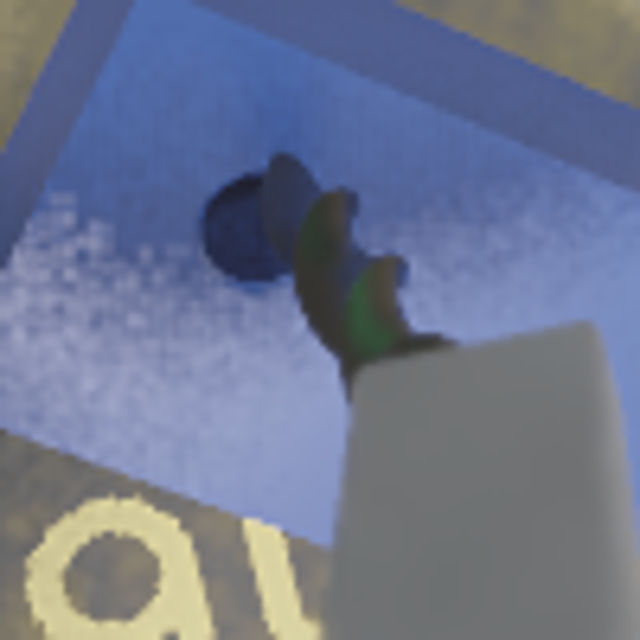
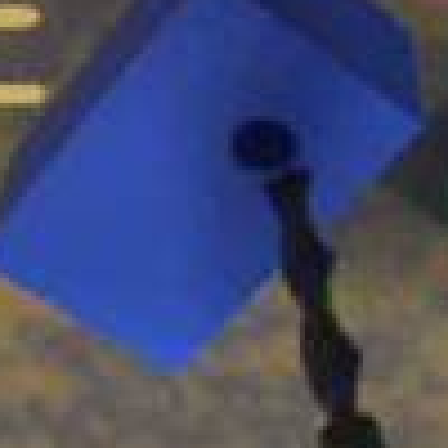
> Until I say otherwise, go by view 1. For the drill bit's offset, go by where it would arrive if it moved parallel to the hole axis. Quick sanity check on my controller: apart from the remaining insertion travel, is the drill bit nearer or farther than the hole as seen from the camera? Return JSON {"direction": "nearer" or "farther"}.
{"direction": "nearer"}

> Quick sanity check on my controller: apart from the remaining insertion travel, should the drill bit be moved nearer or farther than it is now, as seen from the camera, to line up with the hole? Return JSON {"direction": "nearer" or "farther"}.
{"direction": "farther"}

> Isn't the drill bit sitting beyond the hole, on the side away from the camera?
No

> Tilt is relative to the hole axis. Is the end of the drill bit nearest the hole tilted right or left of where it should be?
left

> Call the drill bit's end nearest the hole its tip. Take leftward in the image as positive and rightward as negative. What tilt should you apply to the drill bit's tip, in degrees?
-4°

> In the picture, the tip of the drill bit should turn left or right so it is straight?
right

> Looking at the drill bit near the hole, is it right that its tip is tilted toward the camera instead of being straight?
No

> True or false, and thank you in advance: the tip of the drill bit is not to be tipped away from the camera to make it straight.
True

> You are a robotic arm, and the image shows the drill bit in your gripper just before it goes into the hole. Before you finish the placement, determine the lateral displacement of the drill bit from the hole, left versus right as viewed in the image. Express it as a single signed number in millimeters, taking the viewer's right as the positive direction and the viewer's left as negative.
+3.7 mm

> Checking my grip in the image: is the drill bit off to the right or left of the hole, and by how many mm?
Right, 3.7 mm

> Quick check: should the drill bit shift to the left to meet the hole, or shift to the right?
It should shift to the left.
